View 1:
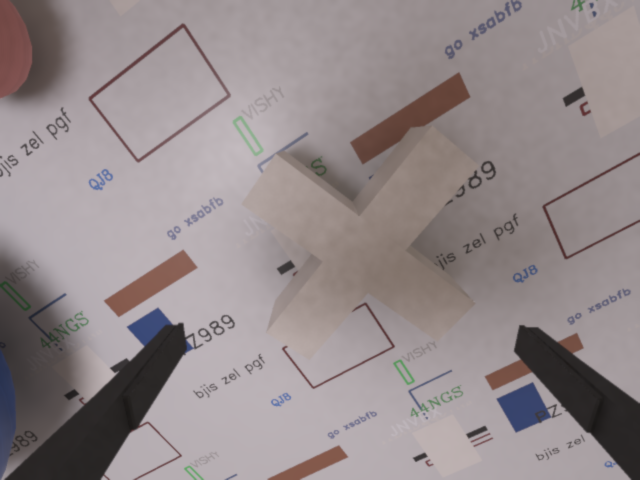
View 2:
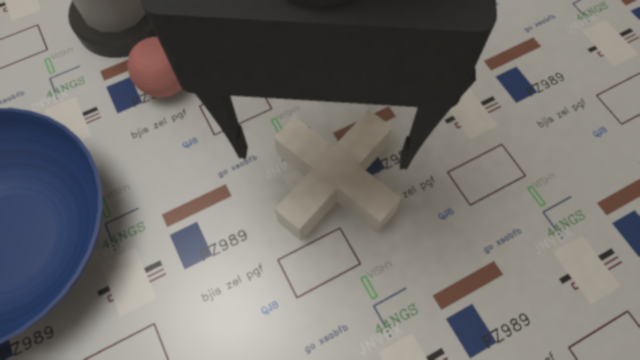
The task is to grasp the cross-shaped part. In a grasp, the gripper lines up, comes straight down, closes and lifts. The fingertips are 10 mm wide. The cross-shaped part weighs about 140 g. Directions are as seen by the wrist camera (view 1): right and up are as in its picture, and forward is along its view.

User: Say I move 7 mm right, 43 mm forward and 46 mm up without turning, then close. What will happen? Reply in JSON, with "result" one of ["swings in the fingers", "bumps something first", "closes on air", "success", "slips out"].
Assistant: {"result": "success"}

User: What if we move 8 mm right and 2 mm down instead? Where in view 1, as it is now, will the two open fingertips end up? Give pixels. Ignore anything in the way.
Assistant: [209, 342] and [539, 344]

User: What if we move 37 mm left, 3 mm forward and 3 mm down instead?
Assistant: [80, 341] and [399, 343]

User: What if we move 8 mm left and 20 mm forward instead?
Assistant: [185, 320] and [463, 322]

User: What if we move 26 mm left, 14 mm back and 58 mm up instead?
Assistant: [74, 144] and [453, 146]
